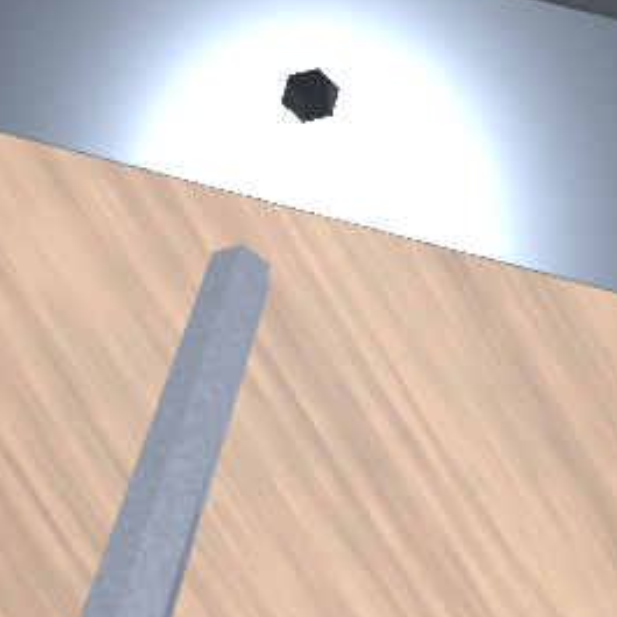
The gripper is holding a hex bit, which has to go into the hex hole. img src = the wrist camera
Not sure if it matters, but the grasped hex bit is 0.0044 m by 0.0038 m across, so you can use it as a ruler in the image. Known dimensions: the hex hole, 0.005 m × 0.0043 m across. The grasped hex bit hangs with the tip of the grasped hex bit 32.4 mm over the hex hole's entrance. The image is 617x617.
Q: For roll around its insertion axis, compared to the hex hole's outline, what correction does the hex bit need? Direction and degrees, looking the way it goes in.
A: Clockwise 10.6°
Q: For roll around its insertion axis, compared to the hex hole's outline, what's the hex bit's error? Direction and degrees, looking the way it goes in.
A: Counterclockwise 10.6°
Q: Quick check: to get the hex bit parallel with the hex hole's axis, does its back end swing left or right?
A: right
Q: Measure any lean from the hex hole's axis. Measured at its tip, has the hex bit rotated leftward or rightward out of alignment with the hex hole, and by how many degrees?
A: Rightward, 11.0°
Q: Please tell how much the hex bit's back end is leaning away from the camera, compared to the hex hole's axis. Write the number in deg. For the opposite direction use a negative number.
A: 10.3
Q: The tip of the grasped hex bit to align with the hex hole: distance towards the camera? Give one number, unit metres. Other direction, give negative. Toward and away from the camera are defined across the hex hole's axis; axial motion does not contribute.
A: -0.0016
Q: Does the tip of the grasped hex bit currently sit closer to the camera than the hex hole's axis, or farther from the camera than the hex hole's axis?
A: closer
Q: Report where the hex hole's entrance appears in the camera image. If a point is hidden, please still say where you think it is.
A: [310, 95]
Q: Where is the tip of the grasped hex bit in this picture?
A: [241, 268]
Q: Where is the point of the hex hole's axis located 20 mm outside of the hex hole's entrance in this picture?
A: [315, 203]
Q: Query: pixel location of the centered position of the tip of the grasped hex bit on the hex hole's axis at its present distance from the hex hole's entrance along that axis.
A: [320, 293]
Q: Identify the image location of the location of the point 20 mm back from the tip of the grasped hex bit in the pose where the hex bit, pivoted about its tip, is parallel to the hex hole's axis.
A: [230, 472]
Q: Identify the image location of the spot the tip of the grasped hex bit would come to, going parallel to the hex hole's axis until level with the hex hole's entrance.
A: [252, 77]
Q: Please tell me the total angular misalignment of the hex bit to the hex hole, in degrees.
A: 15.0°
